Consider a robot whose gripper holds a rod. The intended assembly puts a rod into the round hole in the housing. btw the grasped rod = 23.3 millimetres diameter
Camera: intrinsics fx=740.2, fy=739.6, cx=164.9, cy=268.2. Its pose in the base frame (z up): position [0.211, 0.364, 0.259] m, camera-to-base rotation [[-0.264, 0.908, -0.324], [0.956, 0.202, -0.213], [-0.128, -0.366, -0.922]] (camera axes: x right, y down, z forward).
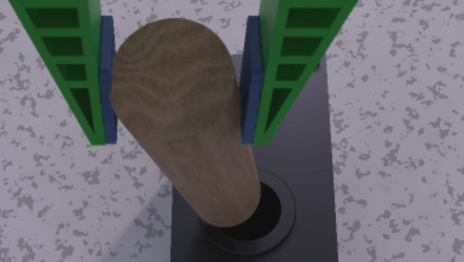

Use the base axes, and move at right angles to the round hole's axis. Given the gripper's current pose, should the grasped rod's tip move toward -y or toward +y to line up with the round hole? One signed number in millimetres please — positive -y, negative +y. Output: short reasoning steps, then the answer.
Move to the right ≈ 6.8 mm, along [-0.31, 0.95, 0.00]
Move away from the viewer ≈ -1.0 mm, along [-0.95, -0.31, 0.00]
y: 6.8 × 0.95 + -1.0 × -0.31 = 6.8 mm
So: -6.8
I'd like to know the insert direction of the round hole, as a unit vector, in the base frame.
[0.00, 0.00, -1.00]
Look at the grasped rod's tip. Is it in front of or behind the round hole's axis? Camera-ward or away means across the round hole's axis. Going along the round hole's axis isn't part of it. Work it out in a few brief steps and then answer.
Tip at (225, 192), round hole at (247, 209)
Gap along the axis ≈ 12.4 mm
Pushed straight in, it lands at (227, 208)
Its miss has a component of 2.7 px away from the viewer
Scale that way ≈ 2.61 px/mm
Offset = 2.7 / 2.61 = 1.0 mm
So: Behind
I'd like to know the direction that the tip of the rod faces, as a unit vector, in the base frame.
[-0.29, -0.03, -0.96]
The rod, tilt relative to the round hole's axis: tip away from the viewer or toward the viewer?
Away
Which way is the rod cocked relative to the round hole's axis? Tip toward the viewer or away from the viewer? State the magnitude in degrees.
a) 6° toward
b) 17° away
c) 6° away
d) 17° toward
b
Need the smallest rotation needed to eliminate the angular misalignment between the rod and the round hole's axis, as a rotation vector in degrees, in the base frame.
[2, -17, 0]
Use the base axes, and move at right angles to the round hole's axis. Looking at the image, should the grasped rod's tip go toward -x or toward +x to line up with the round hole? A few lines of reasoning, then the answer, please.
Move to the right ≈ 6.8 mm, along [-0.31, 0.95, 0.00]
Move away from the viewer ≈ -1.0 mm, along [-0.95, -0.31, 0.00]
x: 6.8 × -0.31 + -1.0 × -0.95 = -1.2 mm
So: -x
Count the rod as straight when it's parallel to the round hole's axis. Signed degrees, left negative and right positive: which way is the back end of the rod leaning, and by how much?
-3°
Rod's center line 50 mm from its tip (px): (208, 158)
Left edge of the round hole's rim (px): (213, 212)
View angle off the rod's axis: 12°
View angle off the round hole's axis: 26°
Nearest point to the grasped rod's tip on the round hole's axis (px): (246, 193)
